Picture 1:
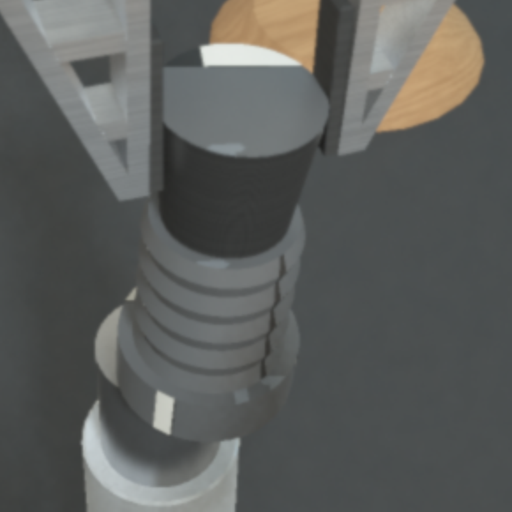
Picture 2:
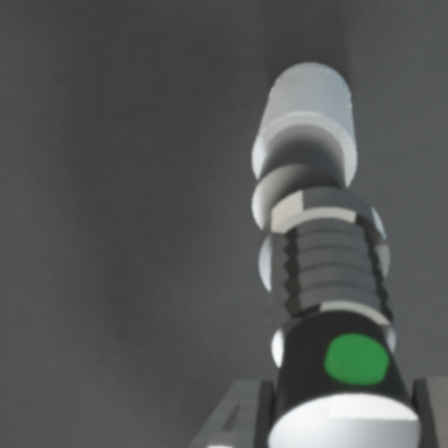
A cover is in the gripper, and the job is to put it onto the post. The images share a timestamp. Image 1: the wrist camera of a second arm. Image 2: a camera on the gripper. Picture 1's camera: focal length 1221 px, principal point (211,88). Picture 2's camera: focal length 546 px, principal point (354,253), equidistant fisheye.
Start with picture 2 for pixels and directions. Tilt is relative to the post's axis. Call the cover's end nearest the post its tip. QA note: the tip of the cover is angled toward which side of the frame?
Left
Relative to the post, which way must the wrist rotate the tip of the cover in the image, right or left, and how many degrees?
Right, 4 degrees
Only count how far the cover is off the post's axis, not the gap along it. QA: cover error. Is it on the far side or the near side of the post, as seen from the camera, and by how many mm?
Far side, 8.7 mm
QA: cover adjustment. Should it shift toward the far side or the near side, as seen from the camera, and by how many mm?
Near side, 8.7 mm
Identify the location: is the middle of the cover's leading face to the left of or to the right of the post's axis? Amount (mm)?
6.3 mm right
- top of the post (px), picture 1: (160,344)
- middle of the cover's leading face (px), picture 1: (203,367)
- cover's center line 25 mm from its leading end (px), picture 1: (216,274)
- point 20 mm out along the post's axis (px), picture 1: (159,273)
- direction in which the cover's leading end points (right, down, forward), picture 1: [-0.09, 0.78, 0.62]
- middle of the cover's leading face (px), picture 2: (322,241)
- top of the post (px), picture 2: (299,207)
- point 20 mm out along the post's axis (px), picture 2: (296,250)
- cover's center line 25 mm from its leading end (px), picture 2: (329,301)
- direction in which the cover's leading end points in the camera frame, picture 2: [-0.11, -0.57, 0.81]
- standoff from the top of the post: 2.1 mm
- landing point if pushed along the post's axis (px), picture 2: (322,236)
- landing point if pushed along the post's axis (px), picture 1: (203,374)
